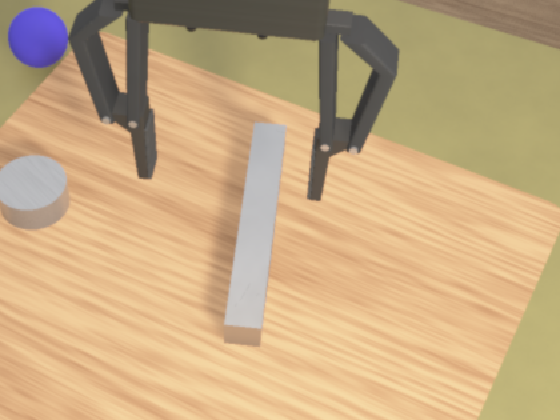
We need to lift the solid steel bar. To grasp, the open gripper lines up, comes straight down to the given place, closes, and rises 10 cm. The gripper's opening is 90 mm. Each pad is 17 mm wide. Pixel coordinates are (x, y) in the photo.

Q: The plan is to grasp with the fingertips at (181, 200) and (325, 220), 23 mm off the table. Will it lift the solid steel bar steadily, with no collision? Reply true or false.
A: false
